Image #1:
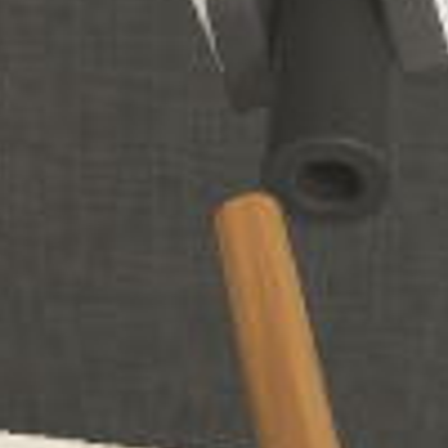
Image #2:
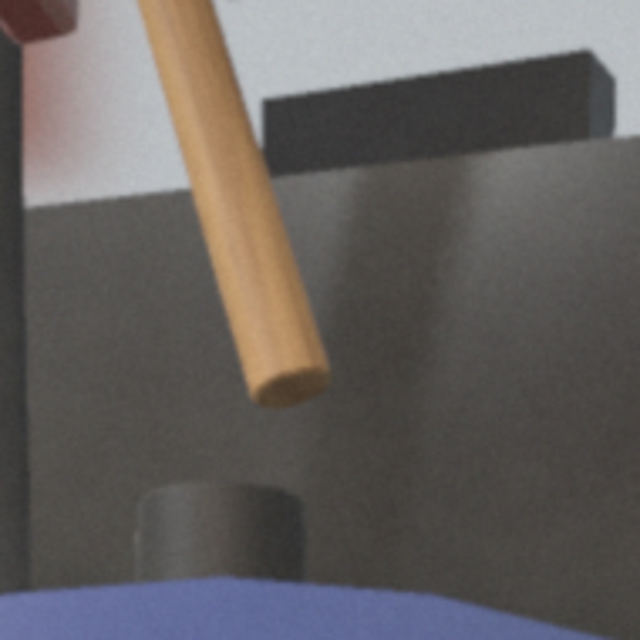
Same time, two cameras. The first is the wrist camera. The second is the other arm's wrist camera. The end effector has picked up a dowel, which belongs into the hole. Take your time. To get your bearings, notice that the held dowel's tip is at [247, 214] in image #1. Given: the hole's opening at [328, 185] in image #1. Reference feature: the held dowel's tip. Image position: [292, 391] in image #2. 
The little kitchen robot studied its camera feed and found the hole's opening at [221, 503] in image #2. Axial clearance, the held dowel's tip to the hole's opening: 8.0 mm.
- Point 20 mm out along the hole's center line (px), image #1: [318, 343]
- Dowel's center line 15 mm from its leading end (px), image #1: [274, 335]
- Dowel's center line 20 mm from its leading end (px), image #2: [233, 195]
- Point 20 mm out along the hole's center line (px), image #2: [222, 296]
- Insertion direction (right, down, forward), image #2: [0.00, 0.98, -0.22]
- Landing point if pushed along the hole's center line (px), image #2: [293, 481]
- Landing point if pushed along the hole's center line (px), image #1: [254, 155]
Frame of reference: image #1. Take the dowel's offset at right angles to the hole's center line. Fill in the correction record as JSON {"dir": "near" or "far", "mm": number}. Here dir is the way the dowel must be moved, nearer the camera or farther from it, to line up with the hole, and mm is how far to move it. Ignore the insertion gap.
{"dir": "far", "mm": 3.9}
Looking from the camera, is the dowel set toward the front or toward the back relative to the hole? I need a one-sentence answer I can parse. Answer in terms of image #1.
It is set toward the front.
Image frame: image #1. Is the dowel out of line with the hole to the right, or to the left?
left
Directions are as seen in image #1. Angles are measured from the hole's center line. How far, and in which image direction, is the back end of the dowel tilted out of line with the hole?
15.2° to the right
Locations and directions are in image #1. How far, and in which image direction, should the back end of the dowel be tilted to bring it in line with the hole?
15.2° to the left
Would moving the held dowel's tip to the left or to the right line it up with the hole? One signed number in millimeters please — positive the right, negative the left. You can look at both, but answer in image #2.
-6.3
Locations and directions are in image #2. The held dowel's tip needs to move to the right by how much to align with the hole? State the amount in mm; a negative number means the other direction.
-6.3
